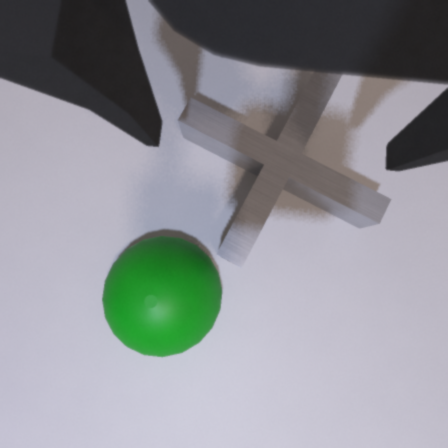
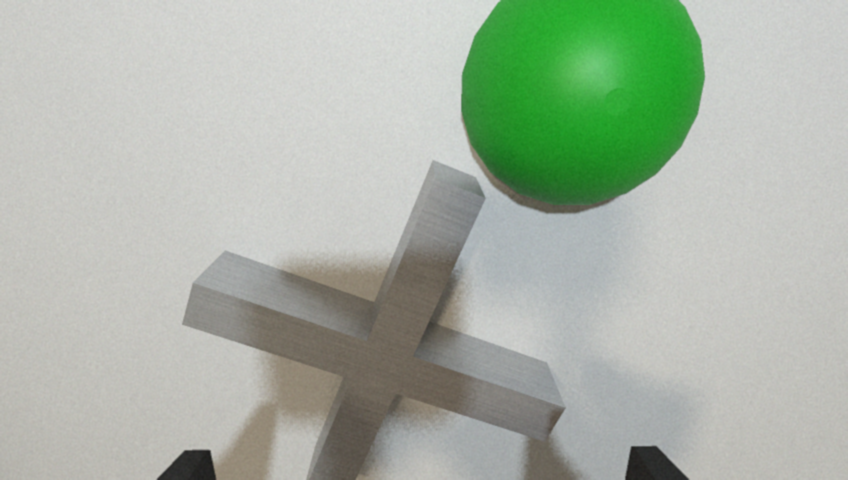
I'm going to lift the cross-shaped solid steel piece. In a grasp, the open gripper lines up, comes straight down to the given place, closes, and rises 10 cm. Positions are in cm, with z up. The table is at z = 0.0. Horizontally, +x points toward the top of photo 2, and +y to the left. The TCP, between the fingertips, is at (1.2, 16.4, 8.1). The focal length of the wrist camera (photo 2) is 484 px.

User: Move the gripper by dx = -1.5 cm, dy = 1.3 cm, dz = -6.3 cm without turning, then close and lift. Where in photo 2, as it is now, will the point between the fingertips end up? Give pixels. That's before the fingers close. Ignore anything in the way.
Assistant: (382, 355)

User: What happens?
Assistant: It's held firmly, and lifts cleanly.

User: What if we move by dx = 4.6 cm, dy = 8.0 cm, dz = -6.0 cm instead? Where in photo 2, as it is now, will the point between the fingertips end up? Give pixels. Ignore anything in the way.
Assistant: (147, 185)

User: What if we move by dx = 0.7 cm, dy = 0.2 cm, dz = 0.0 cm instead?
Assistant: (414, 436)

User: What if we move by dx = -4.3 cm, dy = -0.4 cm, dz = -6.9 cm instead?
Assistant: (431, 407)

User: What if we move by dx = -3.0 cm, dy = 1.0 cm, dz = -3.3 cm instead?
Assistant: (389, 455)

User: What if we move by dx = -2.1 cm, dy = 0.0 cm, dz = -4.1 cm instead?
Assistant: (421, 412)
